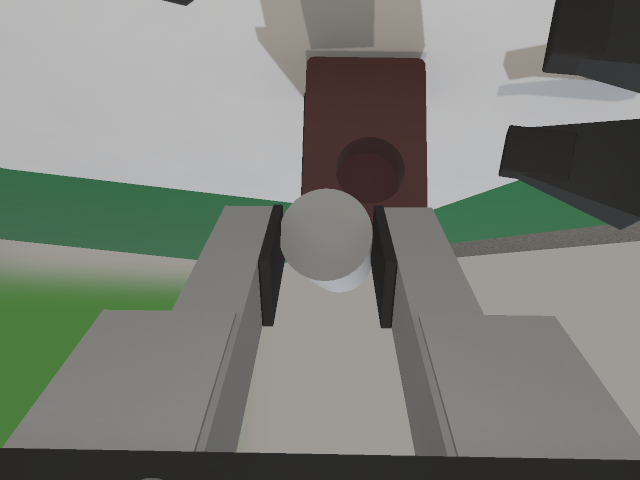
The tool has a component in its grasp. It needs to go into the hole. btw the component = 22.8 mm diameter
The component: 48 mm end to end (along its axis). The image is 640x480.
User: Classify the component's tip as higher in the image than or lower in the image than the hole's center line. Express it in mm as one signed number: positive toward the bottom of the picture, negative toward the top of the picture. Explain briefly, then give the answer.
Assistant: Tip at [338, 259], hole at [370, 169]
Gap along the axis ≈ 2.6 mm
Pushed straight in, it lands at [338, 260]
Its miss has a component of 90.3 px toward the bottom of the picture
Scale that way ≈ 2.74 px/mm
Offset = 90.3 / 2.74 = 33.0 mm
So: +33.0
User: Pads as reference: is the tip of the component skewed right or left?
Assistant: right
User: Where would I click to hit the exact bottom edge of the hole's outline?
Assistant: [371, 203]
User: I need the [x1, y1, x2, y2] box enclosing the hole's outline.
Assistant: [335, 137, 404, 203]
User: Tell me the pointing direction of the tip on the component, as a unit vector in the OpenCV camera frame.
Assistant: [0.11, 0.17, 0.98]
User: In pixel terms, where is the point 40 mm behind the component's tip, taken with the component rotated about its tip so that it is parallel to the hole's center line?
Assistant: [342, 240]
